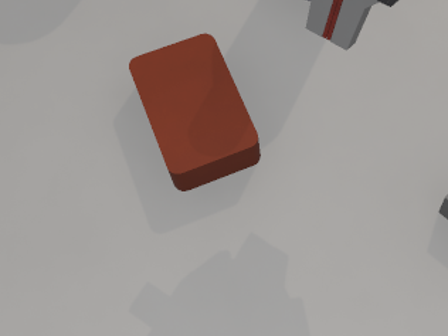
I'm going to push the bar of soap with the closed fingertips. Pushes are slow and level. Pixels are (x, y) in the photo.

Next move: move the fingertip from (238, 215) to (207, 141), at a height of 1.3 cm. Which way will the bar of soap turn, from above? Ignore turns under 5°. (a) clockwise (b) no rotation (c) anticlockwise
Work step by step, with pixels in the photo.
In the photo, it goes mostly up.
The center of mass is at (194, 110).
The push's line passes through the center of mass.
Pushing up, through the center of mass, slides it with almost no turn.
Answer: b
